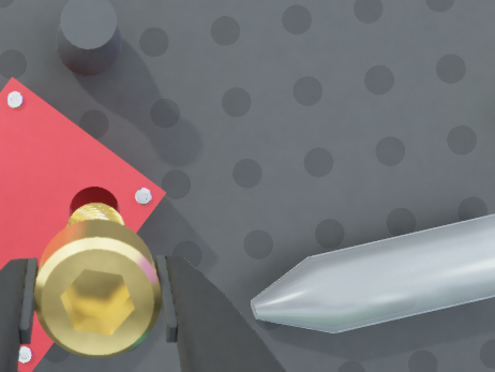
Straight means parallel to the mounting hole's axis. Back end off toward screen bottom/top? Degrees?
Toward screen bottom, 9°

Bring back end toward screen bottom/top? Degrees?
Toward screen top, 9°
